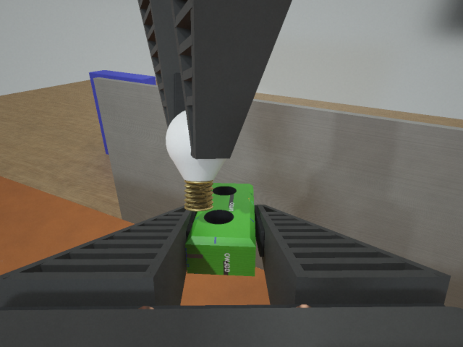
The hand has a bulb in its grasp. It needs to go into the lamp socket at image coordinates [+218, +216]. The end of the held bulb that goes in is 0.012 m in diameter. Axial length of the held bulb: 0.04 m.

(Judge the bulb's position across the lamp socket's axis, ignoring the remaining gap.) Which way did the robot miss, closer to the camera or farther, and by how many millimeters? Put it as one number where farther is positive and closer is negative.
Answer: -6.1 mm
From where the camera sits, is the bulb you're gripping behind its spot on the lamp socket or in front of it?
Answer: In front
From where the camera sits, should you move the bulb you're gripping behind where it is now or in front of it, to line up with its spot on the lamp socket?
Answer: Behind
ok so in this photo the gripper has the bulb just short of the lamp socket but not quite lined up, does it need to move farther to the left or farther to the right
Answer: farther to the right
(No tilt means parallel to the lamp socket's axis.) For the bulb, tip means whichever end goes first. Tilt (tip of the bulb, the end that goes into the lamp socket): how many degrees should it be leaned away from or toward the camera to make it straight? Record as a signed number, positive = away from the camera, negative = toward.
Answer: 12°
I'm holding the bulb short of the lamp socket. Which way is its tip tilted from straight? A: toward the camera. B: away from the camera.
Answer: A
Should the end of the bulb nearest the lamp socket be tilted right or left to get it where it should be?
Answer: right
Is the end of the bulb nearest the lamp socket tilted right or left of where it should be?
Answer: left
